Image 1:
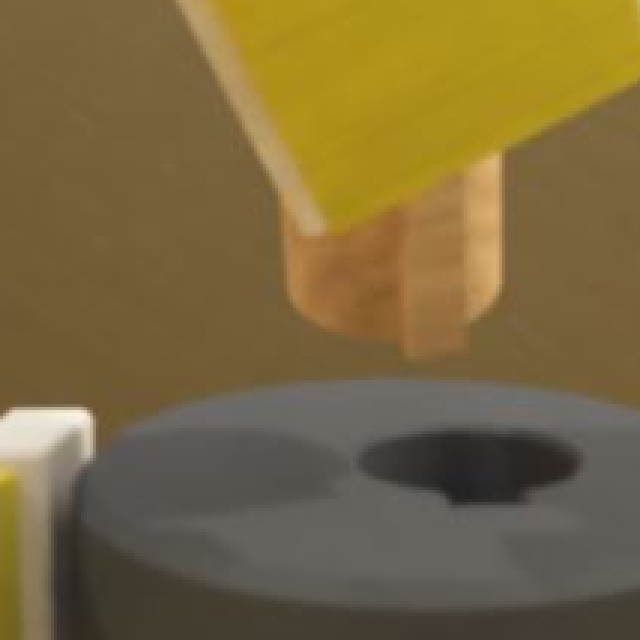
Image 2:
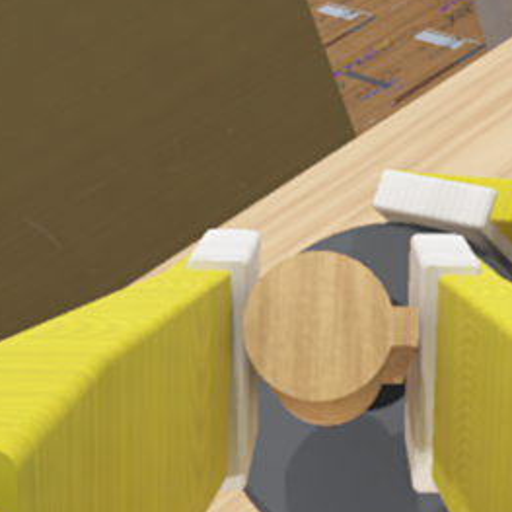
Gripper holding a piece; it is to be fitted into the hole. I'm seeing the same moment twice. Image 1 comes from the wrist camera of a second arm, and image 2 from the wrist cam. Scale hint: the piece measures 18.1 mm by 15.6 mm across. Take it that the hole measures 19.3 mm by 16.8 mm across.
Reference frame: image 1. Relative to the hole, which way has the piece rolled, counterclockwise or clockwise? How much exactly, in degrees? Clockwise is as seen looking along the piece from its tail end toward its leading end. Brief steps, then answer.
Across its leading end, its midline runs from (292, 300) to (493, 261)
Matched to the hole, that would run from (289, 289) to (498, 272)
So it's rolled about 12° counterclockwise
Answer: 12° counterclockwise
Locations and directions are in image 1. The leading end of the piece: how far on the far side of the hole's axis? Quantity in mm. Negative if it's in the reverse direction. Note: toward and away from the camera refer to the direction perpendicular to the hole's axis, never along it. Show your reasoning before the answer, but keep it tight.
Image 1: leading end at (394, 280), hole at (467, 456)
Image 2: leading end at (327, 367), hole at (369, 354)
Let g be the gap along the axis, d the offset away from image 1's camera, and s the offset to the right in image 1
s ≈ -5.7 mm
In image 1 it looks 12.8 mm out along the axis: 0.95 g + 0.3 d + 0.01 s = 12.8
In image 2 it looks 3.2 mm out along the axis: 0.4 g + 0.85 d + 0.35 s = 3.2
Solving: g = 13.6 mm, d = -0.3 mm
Answer: -0.3
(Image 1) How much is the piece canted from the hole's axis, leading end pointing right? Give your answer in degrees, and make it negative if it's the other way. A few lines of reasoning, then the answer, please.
Leading end at (394, 280)
10 mm back along its center line: (389, 161)
If it were straight, that would be at (397, 144)
The difference has a component of 6.2 px left
At about 14.07 px/mm, that's 6.2 / 14.07 = 0.4 mm
Its tail end leans asin(0.4 / 10) = 2° that way, so its leading end points right
Answer: +2
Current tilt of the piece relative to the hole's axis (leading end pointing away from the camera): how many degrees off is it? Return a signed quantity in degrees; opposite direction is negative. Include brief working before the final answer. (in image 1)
If it were straight, the piece would be seen about 77° from end-on
It's seen about 57° from end-on
Its tail end leans 77 - 57 = 20° towards the camera, so its leading end points away from the camera
Answer: +20
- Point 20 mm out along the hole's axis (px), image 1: (475, 194)
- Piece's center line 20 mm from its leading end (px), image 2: (323, 351)
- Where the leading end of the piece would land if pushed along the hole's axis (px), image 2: (357, 390)
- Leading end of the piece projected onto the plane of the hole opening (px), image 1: (391, 455)
